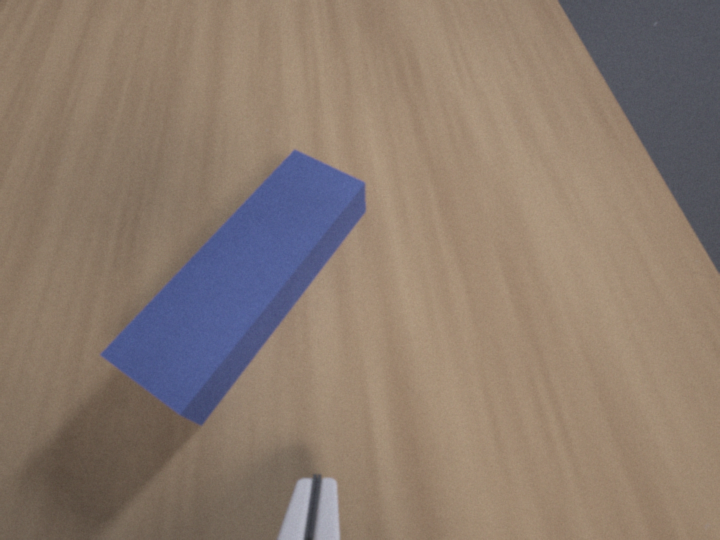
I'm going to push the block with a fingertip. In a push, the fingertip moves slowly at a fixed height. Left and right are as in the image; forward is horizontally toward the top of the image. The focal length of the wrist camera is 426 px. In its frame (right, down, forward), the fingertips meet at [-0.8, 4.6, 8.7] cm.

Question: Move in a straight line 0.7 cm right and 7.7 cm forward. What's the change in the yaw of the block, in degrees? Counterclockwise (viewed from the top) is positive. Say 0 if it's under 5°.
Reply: 7

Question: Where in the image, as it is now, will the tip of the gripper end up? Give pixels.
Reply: [355, 199]

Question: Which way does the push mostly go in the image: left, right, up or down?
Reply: up

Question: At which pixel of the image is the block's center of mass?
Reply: [253, 272]

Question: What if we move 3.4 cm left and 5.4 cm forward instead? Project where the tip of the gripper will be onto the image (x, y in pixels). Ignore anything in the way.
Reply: [202, 270]
